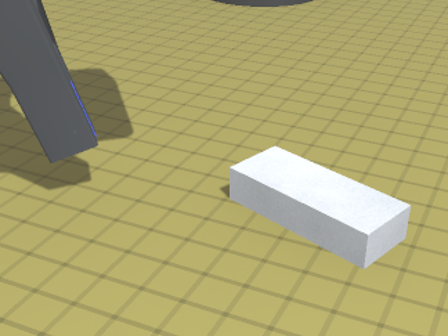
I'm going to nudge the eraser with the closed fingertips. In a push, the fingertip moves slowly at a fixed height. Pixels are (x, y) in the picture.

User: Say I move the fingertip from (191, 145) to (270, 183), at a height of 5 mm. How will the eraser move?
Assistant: It slides along with almost no turn.

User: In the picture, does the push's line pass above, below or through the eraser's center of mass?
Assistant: Through it

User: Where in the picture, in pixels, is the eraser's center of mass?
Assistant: (315, 201)
